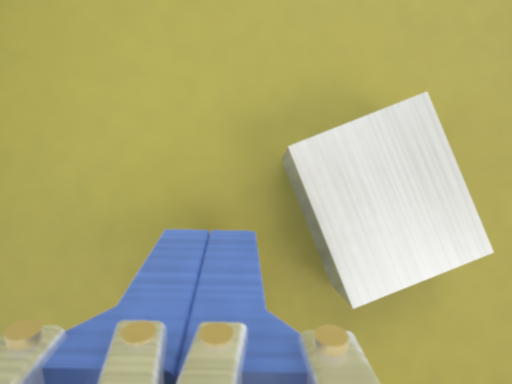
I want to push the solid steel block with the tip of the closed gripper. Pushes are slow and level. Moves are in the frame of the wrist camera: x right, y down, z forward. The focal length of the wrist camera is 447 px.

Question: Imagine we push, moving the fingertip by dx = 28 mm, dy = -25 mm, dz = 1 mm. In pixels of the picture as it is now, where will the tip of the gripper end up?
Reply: [334, 157]

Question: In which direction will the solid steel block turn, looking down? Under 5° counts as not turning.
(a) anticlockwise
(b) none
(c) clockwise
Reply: c
